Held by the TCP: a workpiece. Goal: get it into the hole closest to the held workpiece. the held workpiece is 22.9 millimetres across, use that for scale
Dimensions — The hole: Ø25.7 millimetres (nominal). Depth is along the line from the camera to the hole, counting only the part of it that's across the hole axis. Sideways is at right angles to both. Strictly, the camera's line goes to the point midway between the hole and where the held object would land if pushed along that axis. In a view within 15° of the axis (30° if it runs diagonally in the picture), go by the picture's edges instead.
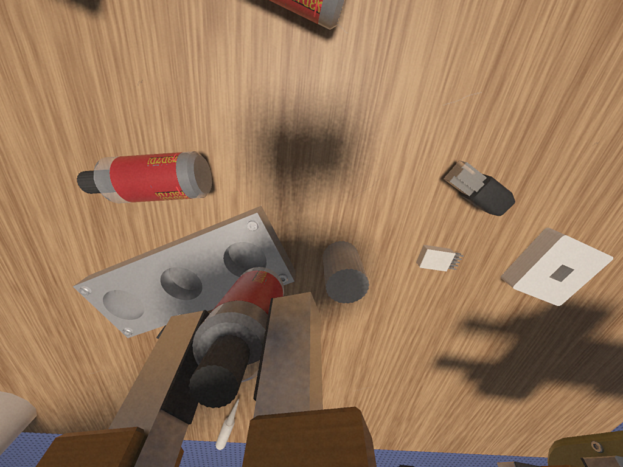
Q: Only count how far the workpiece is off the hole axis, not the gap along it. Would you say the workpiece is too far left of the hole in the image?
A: No
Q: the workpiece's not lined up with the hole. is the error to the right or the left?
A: to the right
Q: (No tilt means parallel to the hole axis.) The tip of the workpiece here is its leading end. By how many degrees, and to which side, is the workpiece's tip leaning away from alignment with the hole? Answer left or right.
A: 5 degrees, right
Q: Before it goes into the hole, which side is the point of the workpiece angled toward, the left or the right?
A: It's angled toward the right.
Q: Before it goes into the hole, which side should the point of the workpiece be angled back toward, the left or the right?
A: It should be angled back toward the left.
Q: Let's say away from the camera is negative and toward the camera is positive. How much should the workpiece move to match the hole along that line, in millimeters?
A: -7.7 mm
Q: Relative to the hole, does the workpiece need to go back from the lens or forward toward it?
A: Back from the lens, 7.7 mm.
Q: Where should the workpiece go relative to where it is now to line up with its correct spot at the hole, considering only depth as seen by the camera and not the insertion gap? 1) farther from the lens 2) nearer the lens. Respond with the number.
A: 1
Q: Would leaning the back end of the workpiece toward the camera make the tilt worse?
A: Yes
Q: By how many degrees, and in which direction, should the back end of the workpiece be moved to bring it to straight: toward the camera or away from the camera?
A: 16°, away from the camera
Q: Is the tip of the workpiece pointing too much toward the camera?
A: No
